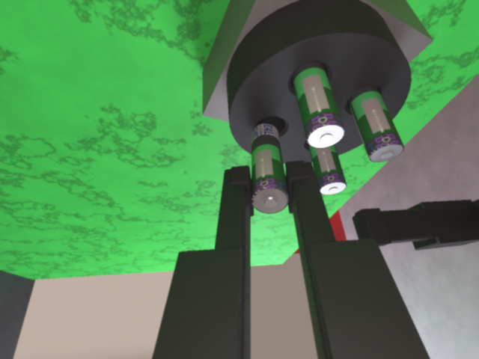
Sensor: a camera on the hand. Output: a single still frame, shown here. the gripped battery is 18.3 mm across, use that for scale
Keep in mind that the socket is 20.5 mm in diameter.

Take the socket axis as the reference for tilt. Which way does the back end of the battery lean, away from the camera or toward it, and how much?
Toward the camera, 23 degrees.
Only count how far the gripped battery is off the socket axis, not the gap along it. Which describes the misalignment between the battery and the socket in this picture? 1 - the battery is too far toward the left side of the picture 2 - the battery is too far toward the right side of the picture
1
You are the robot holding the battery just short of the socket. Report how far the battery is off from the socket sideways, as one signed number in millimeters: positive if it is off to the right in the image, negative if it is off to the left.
-5 mm
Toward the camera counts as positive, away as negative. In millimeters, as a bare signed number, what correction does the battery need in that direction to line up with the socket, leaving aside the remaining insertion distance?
2
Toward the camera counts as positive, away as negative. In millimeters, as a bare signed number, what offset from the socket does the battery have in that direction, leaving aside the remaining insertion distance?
-2
